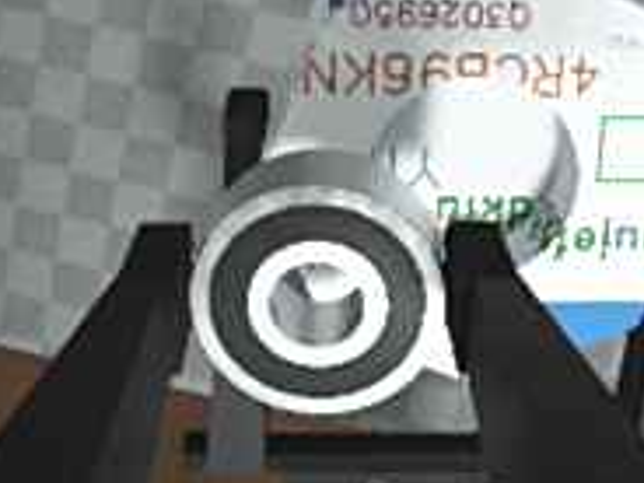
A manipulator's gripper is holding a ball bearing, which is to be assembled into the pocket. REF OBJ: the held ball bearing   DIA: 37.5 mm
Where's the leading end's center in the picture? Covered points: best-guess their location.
(321, 260)
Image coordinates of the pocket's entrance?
(474, 182)
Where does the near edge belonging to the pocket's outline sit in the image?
(455, 79)
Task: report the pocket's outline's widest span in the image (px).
217
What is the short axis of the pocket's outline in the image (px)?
201
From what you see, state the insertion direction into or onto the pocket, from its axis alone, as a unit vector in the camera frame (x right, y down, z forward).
[0.00, -0.32, 0.95]
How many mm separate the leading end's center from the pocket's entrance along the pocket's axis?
20.4 mm
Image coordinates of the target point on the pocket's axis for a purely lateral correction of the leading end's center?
(492, 226)
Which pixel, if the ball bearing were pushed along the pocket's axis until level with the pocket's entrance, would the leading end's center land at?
(321, 213)
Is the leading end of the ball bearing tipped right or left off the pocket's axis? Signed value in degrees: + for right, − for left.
3
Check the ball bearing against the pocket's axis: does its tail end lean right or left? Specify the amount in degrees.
3° left
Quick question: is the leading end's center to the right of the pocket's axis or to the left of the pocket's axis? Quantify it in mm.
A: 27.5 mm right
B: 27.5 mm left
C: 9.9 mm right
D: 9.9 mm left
B
